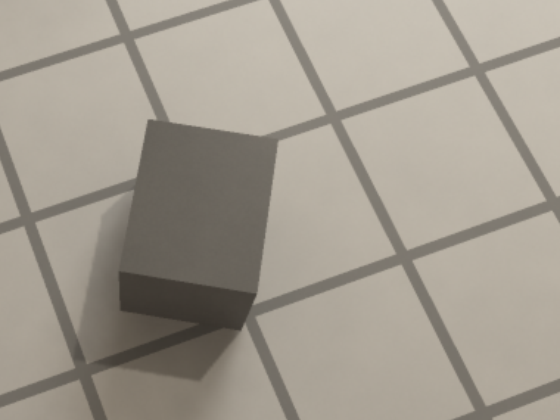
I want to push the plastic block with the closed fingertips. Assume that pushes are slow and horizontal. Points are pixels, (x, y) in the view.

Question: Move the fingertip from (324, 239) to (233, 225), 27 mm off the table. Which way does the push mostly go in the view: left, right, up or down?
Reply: left

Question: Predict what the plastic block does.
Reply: It slides along with almost no turn.
